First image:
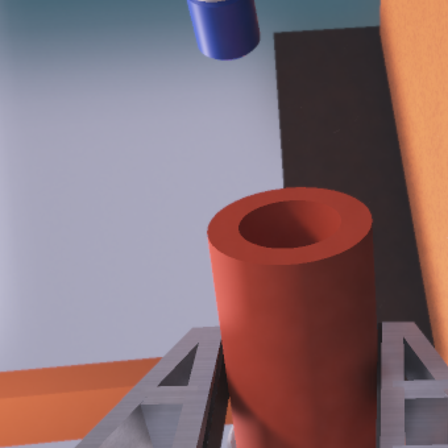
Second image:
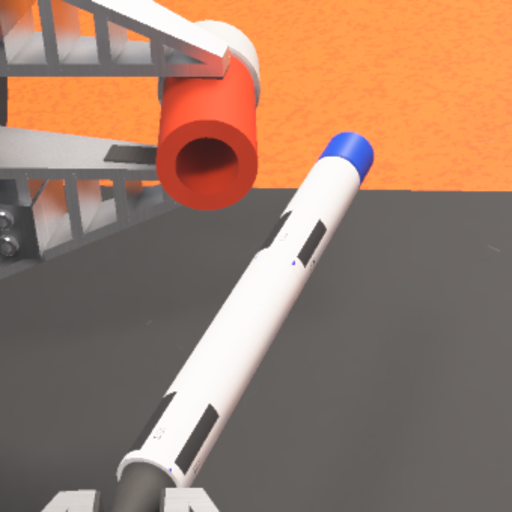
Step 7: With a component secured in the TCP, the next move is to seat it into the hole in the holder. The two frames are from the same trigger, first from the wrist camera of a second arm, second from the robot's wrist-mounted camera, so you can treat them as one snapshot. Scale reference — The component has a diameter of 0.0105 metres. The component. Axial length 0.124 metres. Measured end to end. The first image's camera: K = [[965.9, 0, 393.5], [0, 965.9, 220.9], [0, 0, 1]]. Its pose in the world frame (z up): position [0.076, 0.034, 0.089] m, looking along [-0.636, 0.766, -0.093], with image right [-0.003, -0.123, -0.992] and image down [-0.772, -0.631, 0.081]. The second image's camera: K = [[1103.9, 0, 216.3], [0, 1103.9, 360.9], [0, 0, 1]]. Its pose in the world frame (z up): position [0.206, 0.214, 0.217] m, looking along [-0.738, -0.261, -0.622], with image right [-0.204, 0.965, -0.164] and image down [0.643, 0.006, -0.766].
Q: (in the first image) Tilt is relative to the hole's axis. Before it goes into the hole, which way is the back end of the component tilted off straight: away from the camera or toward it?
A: The back end is tilted 21° toward the camera.
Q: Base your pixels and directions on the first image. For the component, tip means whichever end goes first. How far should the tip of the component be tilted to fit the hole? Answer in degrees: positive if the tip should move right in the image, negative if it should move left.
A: -4°
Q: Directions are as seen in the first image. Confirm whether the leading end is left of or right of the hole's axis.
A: left
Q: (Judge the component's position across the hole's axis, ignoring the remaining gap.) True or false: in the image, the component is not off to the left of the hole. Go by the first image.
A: False
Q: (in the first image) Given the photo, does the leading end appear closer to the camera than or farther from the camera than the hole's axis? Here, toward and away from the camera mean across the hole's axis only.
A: farther
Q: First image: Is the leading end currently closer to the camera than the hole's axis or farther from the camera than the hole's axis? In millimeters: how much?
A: 33.4 mm farther
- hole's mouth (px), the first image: [290, 223]
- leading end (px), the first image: [230, 44]
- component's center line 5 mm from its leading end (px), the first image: [225, 20]
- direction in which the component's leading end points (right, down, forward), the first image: [0.04, 0.66, 0.75]
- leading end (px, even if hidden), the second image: [351, 152]
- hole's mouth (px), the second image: [207, 166]
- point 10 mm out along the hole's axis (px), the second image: [206, 187]
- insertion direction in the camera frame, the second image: [0.01, -0.63, 0.78]
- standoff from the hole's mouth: 17.2 mm
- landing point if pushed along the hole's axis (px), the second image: [344, 115]
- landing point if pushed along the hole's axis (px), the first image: [240, 139]
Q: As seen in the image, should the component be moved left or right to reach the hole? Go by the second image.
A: Left
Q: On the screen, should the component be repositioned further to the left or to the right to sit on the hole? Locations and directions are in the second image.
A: It should be repositioned further to the left.
